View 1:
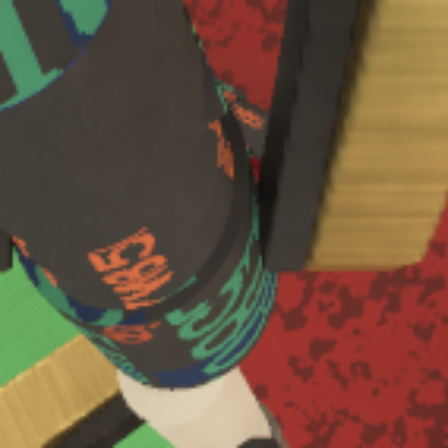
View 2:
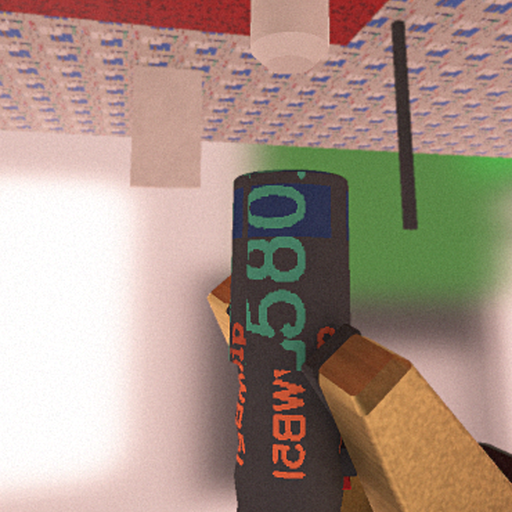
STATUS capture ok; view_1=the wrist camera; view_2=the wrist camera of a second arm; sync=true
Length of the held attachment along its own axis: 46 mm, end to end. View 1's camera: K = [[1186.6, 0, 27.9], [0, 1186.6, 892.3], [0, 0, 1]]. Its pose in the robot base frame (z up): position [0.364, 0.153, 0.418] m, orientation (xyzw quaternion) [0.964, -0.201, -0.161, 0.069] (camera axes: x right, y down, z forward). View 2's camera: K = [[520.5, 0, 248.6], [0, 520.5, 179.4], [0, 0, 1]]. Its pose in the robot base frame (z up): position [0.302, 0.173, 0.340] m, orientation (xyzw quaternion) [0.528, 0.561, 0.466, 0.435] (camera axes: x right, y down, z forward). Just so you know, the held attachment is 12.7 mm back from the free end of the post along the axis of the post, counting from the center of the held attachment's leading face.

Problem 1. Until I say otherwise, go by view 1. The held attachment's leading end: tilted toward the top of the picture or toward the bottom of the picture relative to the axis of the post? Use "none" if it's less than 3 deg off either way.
none

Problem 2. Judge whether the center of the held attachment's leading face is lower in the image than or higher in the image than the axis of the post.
higher

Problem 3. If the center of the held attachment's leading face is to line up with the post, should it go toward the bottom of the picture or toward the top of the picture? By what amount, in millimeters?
2.2 mm down

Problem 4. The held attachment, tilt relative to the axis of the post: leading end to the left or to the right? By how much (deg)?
0 deg

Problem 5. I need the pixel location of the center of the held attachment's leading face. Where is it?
(181, 289)

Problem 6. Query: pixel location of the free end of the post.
(167, 362)

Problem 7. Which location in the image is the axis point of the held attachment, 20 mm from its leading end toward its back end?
(125, 194)

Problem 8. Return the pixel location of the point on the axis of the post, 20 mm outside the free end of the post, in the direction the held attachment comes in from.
(118, 300)

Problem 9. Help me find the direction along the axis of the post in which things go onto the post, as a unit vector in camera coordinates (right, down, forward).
[0.27, -0.22, 0.94]

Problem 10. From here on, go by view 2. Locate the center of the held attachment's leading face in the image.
(290, 180)

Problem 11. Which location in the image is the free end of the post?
(289, 65)

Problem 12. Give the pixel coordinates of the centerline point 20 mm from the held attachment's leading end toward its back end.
(289, 360)

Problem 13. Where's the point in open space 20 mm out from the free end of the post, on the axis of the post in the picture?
(288, 241)

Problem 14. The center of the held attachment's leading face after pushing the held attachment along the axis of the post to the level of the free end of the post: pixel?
(290, 77)

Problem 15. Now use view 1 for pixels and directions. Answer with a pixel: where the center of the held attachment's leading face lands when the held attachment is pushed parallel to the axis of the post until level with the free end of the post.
(205, 330)

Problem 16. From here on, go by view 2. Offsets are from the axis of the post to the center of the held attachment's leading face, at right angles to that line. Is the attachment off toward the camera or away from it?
away
